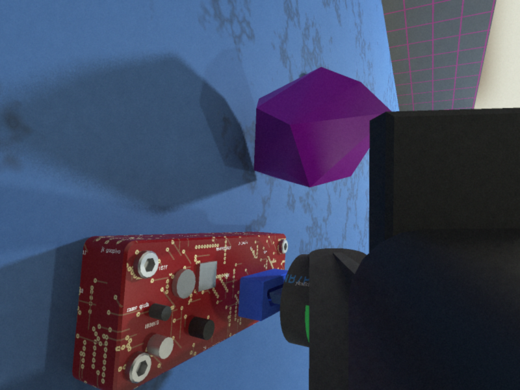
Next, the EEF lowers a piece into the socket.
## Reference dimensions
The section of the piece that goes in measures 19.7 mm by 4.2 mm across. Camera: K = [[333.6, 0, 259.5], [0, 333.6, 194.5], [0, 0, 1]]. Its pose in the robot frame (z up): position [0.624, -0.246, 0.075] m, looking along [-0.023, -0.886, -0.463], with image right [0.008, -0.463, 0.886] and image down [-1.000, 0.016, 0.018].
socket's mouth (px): [279, 293]
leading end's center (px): [280, 293]
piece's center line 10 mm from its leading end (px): [305, 297]
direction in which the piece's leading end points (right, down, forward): [-0.89, -0.01, 0.46]

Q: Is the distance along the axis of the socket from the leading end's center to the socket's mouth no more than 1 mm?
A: yes
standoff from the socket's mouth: 0.2 mm
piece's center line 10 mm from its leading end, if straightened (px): [305, 298]
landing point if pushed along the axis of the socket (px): [279, 293]
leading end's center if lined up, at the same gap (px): [280, 293]

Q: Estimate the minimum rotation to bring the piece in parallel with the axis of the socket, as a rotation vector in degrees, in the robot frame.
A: [0, 0, 0]

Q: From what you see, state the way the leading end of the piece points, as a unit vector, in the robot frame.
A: [-0.01, 0.00, -1.00]
